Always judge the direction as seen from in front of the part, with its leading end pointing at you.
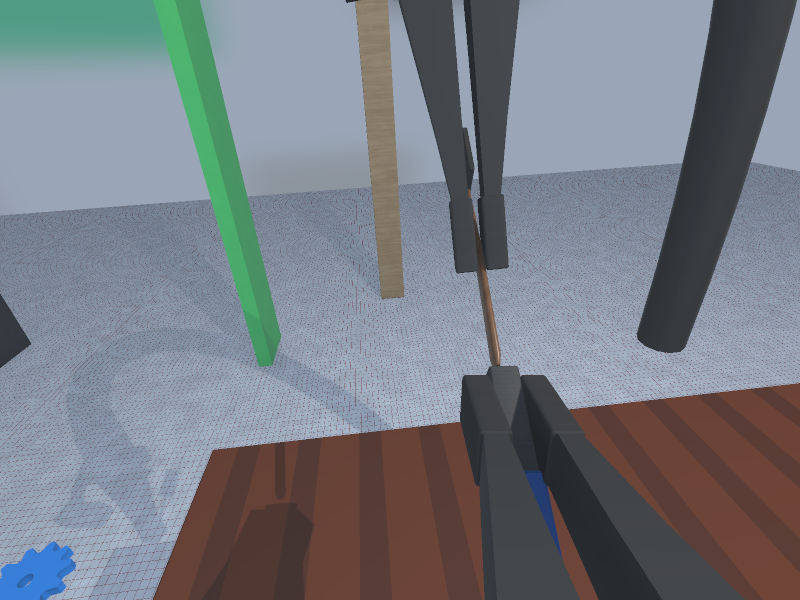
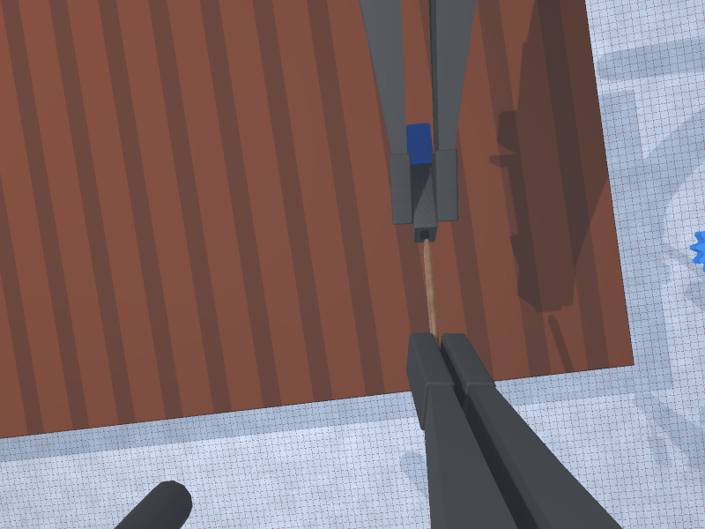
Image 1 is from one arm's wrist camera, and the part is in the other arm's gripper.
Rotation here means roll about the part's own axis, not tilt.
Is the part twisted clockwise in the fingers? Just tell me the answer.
yes

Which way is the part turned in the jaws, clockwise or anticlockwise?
clockwise
